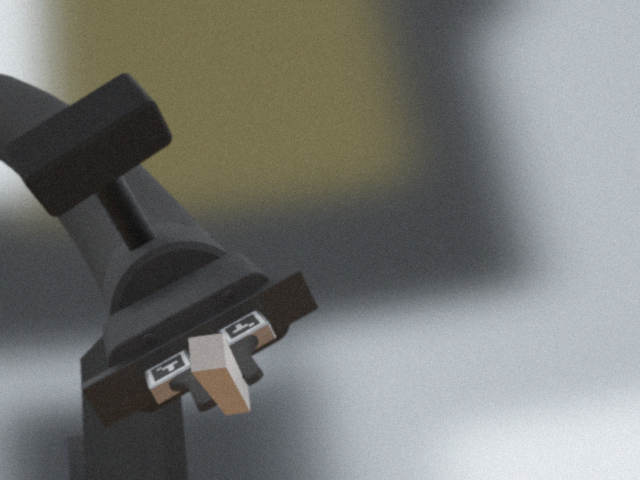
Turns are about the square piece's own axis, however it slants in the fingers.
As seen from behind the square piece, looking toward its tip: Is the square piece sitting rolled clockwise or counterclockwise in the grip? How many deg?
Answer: 22° counterclockwise
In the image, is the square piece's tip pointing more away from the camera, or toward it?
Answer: Toward
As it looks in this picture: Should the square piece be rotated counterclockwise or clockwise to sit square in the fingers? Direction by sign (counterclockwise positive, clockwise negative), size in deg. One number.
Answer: 22
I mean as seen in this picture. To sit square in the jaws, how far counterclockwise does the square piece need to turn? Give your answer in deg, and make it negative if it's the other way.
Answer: 22
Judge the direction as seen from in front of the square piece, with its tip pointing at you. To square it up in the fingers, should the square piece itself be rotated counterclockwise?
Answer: Yes
